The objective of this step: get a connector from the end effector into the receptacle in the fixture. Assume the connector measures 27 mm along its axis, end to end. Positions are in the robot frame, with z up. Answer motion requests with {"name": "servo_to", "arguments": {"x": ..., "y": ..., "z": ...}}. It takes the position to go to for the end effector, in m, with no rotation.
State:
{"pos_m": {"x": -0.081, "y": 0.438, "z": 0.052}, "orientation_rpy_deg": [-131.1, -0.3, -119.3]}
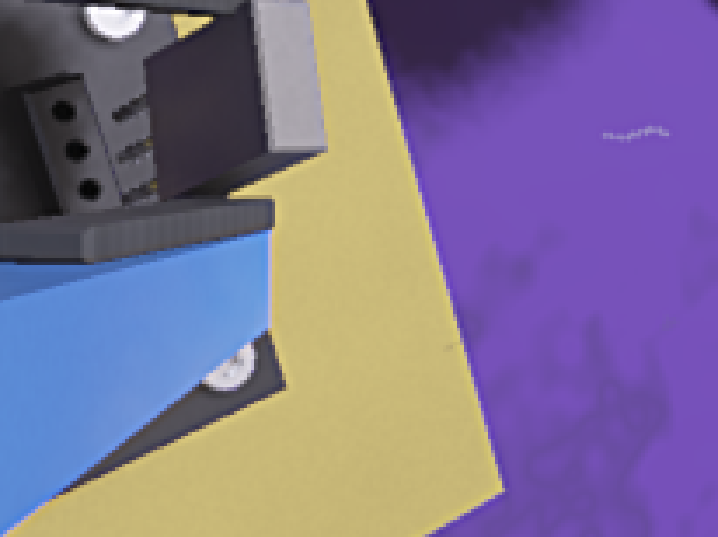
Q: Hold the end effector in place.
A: {"name": "servo_to", "arguments": {"x": -0.081, "y": 0.438, "z": 0.052}}
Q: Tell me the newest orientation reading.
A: [-131.1, -0.3, -119.3]
